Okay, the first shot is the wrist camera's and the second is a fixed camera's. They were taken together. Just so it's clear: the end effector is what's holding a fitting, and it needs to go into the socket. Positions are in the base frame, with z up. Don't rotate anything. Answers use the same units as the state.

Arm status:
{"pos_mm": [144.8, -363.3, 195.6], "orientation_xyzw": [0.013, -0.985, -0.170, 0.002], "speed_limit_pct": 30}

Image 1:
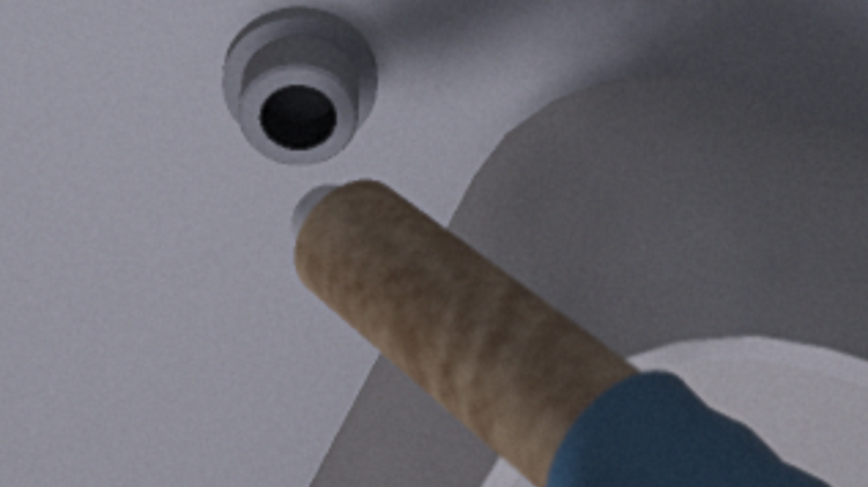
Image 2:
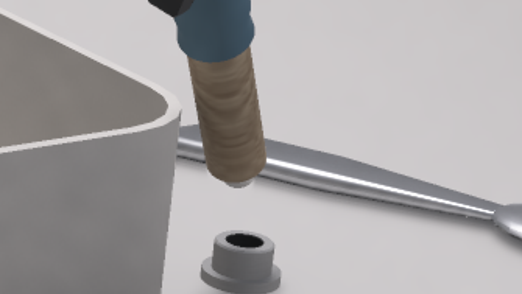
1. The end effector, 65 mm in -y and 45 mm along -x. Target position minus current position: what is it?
[-45.0, -65.0, 0.0]
